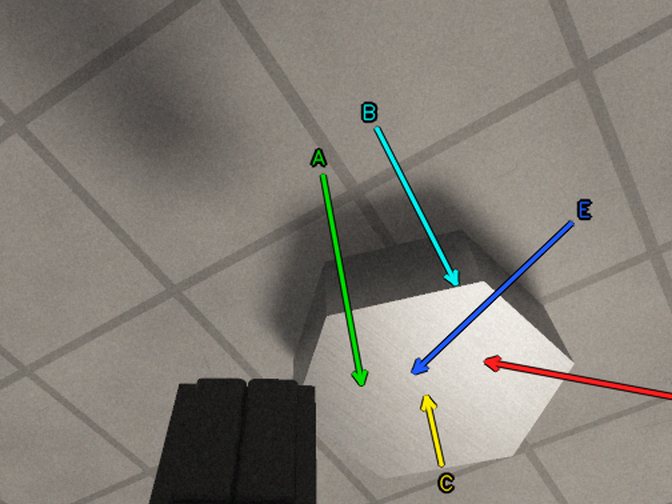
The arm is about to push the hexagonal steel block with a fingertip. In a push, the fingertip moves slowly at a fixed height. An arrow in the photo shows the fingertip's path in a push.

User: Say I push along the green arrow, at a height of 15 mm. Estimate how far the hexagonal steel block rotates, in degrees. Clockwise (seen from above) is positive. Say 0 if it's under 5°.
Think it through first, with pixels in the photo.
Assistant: The push goes from [323, 175] to [361, 383].
In the photo, it goes mostly down.
The center of mass is at [420, 361]. Projected to the push's height, it's at [422, 370].
The push's line passes left of the center of mass.
Pushing down, left of the center of mass, turns it counterclockwise.
Answer: -20
